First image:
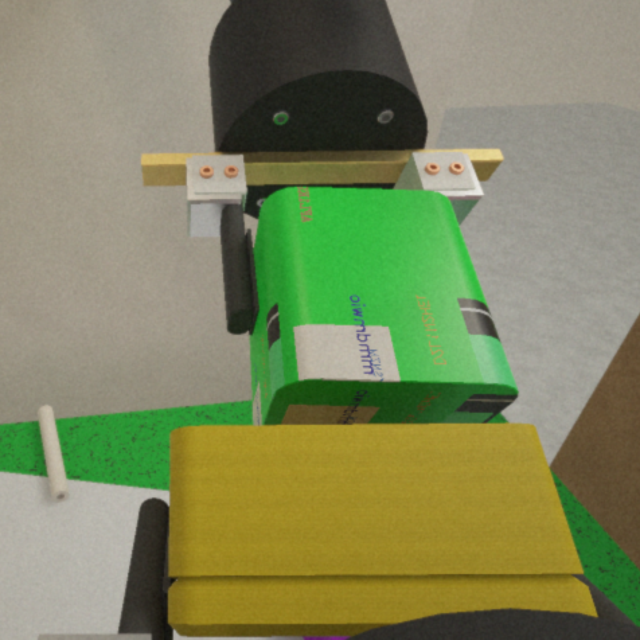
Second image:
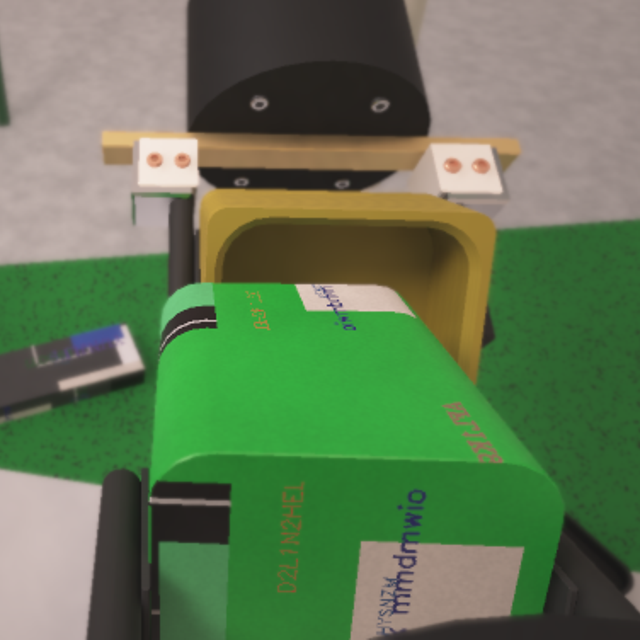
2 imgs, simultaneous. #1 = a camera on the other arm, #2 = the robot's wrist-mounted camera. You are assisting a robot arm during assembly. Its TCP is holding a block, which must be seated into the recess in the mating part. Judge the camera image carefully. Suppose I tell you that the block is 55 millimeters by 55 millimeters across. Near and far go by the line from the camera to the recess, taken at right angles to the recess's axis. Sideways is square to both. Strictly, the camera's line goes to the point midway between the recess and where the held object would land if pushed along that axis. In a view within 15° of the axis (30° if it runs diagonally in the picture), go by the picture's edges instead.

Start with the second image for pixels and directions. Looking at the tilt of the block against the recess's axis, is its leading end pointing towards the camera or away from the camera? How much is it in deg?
4° towards

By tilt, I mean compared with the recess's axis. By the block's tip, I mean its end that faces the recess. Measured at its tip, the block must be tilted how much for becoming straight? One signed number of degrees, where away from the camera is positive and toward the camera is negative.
+4°

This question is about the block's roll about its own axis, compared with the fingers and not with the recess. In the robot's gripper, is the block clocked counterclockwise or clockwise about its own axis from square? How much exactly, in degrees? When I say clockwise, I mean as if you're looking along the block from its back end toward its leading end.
0°

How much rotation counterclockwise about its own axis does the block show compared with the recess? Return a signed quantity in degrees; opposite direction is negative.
+1

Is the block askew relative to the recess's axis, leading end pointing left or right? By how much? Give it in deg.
4° right

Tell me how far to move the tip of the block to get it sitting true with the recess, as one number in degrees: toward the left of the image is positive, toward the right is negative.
4°

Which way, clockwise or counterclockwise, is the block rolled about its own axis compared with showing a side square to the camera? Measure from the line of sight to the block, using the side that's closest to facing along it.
clockwise

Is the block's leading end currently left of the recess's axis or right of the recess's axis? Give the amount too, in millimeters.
18.0 mm left

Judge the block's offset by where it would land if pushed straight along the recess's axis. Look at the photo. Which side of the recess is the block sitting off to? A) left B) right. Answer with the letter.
A
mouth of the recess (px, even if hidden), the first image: [318, 464]
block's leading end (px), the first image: [369, 429]
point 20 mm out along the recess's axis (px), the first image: [308, 384]
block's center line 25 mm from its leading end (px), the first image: [354, 345]
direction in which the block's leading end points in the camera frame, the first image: [-0.03, 0.83, -0.55]
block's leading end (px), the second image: [280, 393]
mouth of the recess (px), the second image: [340, 345]
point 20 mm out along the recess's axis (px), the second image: [366, 380]
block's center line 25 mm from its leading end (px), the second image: [299, 463]
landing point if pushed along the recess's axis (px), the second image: [272, 374]
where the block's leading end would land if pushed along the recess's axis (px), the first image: [376, 471]
